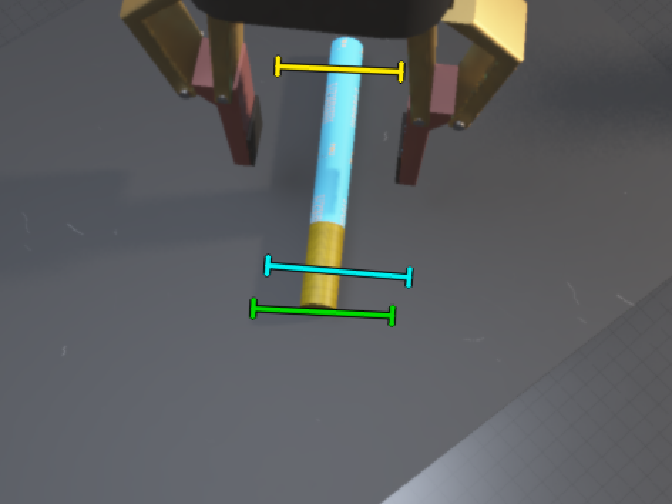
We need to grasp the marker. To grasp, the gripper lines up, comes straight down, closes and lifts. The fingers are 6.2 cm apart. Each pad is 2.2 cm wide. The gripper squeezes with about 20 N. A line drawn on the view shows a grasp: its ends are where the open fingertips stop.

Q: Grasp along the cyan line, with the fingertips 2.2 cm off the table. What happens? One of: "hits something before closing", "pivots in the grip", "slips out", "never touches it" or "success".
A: never touches it
